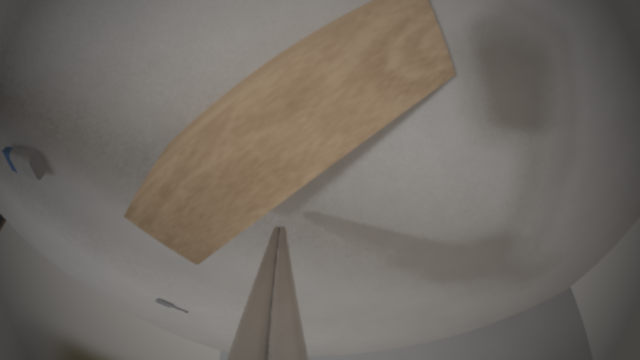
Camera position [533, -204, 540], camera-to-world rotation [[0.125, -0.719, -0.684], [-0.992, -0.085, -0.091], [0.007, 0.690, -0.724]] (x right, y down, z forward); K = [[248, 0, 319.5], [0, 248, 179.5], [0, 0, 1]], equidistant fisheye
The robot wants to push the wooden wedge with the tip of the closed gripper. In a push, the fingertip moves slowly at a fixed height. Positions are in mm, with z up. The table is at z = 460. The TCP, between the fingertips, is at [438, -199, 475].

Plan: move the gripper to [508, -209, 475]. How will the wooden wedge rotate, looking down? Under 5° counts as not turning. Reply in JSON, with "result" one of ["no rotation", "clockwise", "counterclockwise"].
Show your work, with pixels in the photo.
The push goes from [280, 229] to [325, 81].
In the photo, it goes mostly up.
The center of mass is at [249, 146].
The push's line passes right of the center of mass.
Pushing up, right of the center of mass, turns it counterclockwise.
Answer: {"result": "counterclockwise"}

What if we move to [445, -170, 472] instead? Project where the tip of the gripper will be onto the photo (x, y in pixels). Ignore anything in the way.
[221, 208]
